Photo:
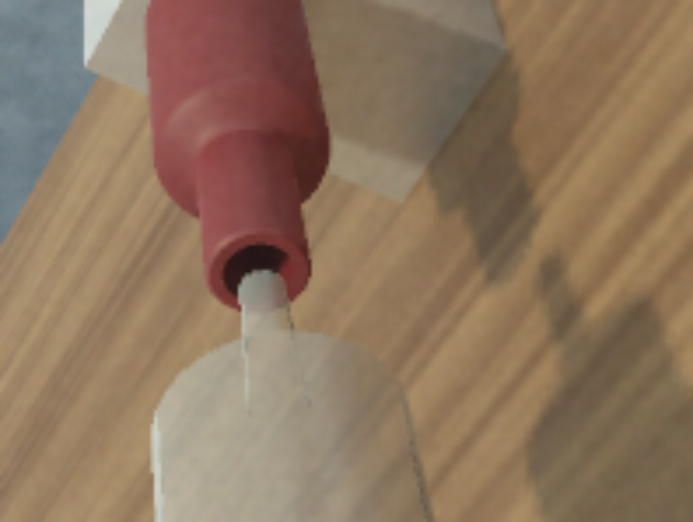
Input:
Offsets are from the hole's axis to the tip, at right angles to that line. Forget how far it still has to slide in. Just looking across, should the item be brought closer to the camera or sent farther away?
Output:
farther away
